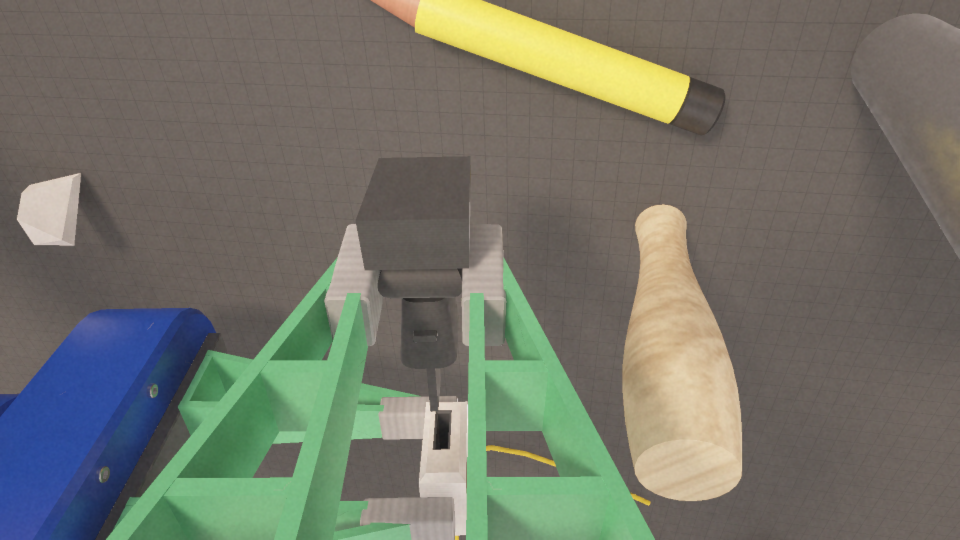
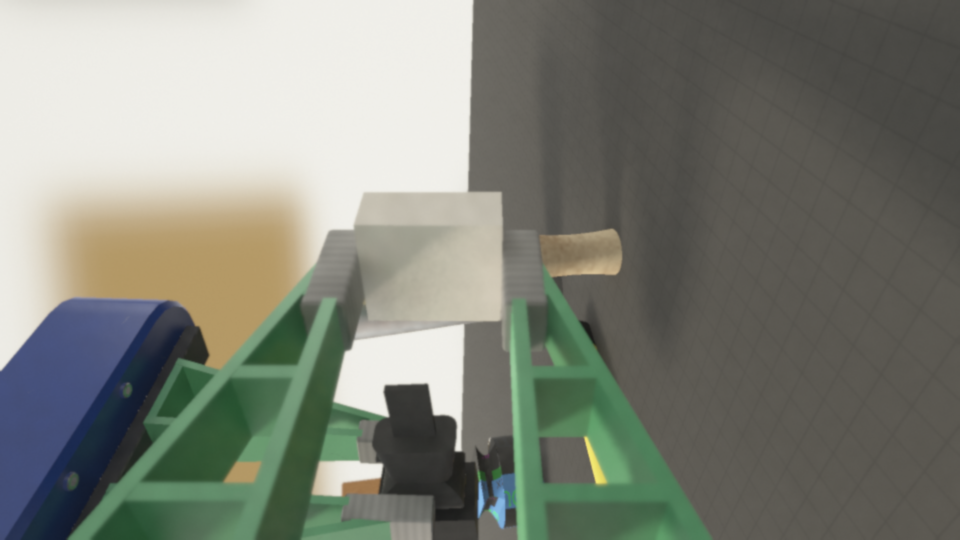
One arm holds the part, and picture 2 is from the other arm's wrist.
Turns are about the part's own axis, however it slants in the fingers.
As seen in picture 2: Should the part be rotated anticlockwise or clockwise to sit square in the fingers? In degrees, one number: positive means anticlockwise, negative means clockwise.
0
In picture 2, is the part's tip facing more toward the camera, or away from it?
toward
